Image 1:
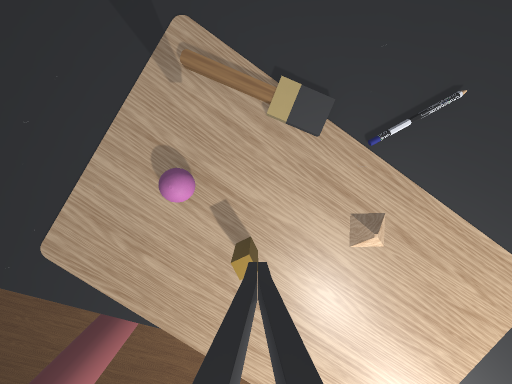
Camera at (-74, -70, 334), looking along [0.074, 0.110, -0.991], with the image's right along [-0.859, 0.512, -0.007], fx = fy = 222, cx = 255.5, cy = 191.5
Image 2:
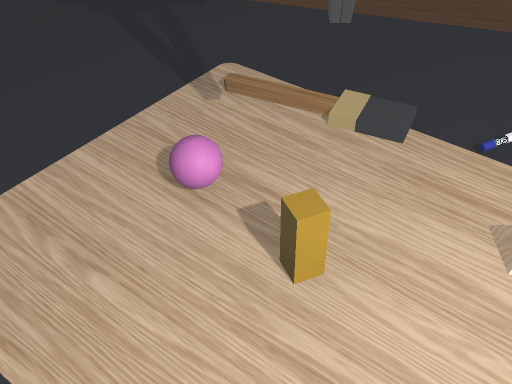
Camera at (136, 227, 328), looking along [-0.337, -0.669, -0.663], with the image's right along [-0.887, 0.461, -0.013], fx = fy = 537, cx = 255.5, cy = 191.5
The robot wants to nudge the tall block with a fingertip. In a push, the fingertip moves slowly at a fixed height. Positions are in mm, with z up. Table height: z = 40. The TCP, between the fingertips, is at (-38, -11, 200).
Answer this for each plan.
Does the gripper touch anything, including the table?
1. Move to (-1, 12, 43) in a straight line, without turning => Yes.
